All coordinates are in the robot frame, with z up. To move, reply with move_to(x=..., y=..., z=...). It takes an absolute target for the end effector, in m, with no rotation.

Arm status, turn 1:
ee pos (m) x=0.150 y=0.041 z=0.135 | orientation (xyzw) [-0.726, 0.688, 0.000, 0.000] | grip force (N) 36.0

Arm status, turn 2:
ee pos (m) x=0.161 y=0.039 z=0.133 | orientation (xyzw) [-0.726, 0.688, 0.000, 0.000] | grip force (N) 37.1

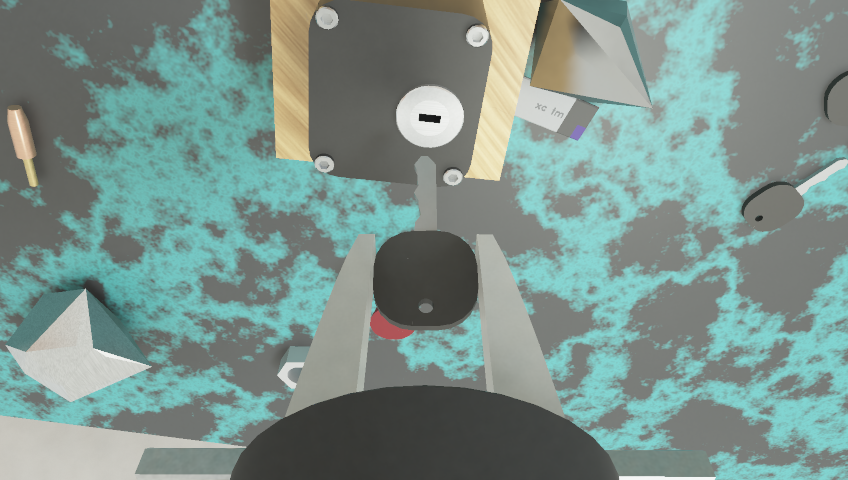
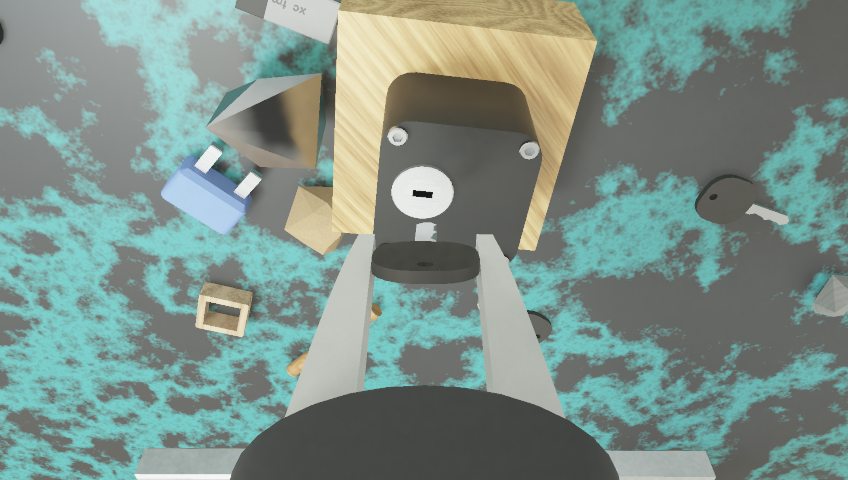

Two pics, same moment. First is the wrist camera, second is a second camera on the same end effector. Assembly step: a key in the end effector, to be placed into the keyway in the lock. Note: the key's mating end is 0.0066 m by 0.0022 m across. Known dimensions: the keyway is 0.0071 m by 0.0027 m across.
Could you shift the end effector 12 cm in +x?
move_to(x=0.281, y=0.039, z=0.133)

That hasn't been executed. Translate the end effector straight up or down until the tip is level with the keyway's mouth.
move_to(x=0.161, y=0.039, z=0.112)

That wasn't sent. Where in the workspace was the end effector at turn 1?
x=0.150 y=0.041 z=0.135
